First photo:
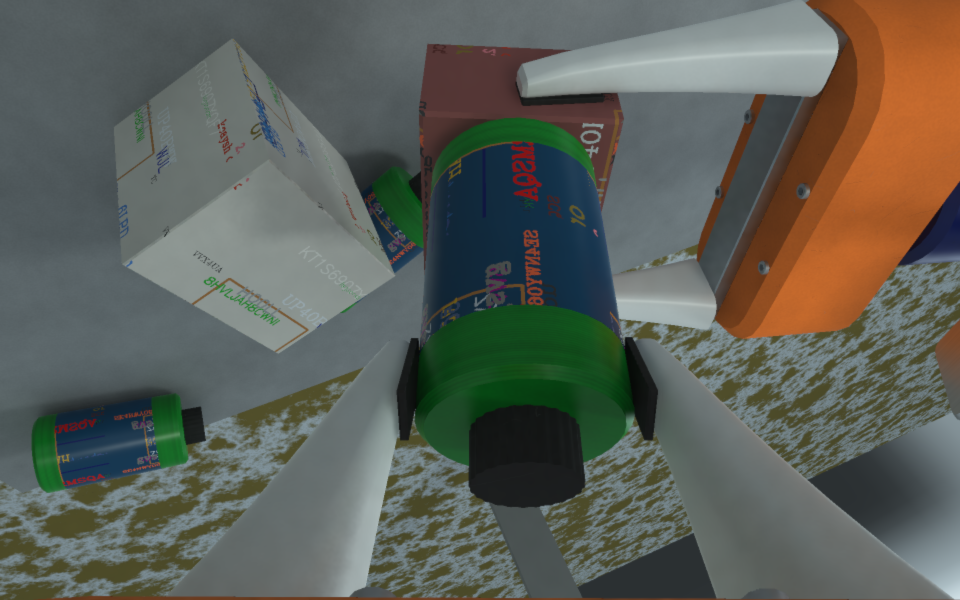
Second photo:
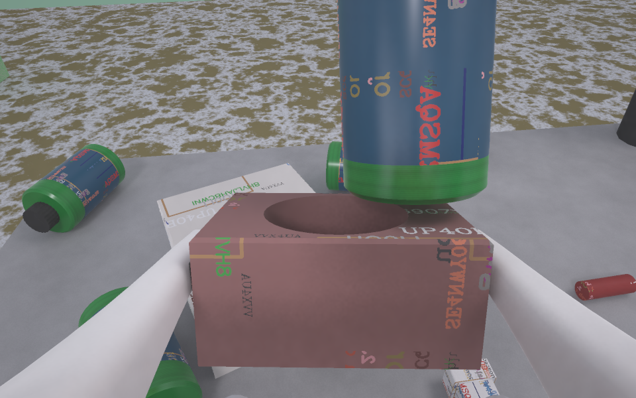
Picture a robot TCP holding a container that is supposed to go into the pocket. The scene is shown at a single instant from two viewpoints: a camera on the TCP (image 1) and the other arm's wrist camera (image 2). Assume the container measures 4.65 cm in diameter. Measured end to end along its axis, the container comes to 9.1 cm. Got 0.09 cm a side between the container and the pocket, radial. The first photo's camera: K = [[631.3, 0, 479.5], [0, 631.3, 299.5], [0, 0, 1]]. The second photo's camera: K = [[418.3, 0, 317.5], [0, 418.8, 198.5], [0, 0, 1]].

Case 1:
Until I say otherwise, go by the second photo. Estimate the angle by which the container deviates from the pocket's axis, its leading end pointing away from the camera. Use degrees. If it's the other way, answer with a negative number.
1

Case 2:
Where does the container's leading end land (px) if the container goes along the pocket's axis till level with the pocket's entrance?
[411, 210]

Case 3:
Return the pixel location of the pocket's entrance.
[335, 211]

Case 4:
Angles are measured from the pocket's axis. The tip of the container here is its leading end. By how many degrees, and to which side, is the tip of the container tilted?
3° to the right

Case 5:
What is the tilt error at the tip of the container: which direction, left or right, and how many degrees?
Right, 3°

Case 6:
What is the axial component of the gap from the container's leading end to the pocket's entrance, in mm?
8 mm

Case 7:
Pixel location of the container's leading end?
[412, 188]

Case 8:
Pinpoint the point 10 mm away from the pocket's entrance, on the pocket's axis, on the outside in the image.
[335, 182]

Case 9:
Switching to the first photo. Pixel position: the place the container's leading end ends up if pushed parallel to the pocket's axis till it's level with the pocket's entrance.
[511, 165]

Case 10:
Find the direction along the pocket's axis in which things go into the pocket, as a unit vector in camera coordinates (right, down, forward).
[0.01, -0.75, 0.66]

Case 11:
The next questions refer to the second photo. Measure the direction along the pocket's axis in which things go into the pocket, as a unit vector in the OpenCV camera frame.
[0.00, 0.97, 0.24]

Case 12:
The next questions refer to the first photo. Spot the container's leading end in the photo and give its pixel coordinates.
[512, 181]

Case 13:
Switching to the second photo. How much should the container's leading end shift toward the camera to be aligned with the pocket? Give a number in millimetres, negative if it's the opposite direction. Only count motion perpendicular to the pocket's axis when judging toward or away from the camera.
5

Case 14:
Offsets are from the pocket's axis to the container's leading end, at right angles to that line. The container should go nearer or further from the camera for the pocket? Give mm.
Nearer, 5 mm.

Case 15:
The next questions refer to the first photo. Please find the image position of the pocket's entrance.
[511, 230]

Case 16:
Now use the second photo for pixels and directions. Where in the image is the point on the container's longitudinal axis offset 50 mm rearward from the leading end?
[413, 29]

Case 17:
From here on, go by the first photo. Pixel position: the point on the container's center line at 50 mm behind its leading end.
[519, 320]
